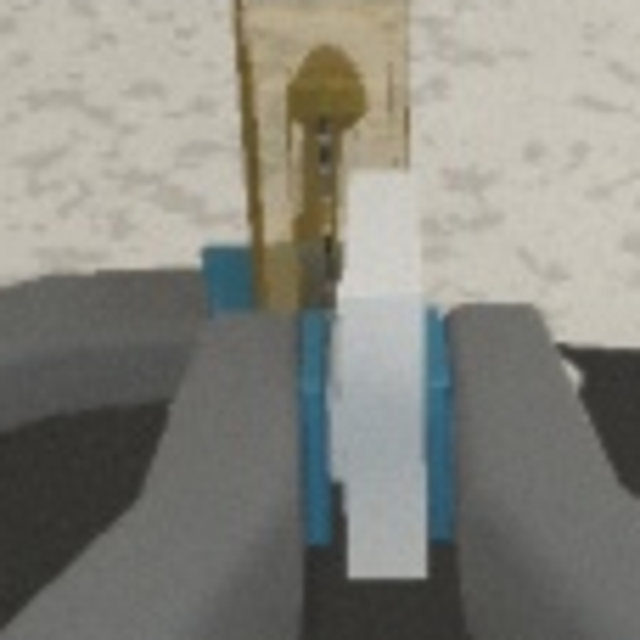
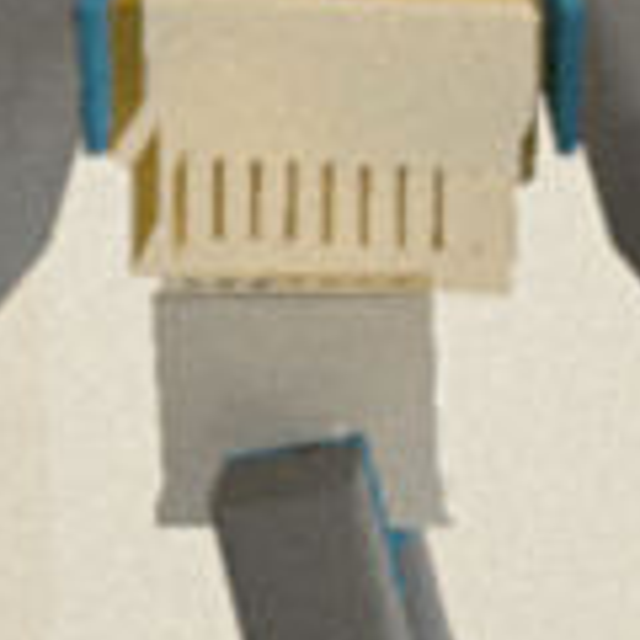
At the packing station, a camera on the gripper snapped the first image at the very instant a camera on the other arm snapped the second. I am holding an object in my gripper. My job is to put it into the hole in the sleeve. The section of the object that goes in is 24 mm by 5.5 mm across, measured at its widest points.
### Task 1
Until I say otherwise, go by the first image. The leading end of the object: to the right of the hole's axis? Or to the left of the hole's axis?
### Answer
Right
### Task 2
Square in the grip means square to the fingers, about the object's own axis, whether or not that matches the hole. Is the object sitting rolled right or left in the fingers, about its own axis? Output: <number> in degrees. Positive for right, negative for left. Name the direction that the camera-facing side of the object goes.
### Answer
0
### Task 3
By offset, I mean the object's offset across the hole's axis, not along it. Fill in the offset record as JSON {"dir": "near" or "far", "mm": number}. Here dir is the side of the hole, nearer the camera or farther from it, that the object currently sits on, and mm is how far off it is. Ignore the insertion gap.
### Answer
{"dir": "far", "mm": 3.2}
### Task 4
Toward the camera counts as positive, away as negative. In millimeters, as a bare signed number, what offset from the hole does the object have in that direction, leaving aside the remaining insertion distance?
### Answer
-3.2
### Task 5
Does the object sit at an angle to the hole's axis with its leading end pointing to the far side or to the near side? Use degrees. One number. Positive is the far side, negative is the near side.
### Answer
4
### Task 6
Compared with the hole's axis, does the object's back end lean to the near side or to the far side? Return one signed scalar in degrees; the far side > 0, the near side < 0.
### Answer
-4
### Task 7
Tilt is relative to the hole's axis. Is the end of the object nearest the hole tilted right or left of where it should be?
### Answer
right
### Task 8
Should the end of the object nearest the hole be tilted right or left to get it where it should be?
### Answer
left
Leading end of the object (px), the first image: (387, 297)
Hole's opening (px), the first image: (327, 239)
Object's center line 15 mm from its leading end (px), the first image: (385, 399)
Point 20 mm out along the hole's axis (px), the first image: (326, 385)
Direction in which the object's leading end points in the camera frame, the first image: [0.00, -0.47, 0.88]
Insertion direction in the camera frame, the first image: [-0.03, -0.53, 0.85]
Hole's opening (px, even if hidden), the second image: (327, 260)
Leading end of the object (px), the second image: (294, 283)
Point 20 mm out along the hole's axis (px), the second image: (323, 485)
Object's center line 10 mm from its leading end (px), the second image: (300, 394)
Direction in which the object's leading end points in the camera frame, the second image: [-0.05, -0.99, -0.13]
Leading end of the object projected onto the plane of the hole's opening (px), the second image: (295, 236)
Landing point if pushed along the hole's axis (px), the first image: (386, 268)
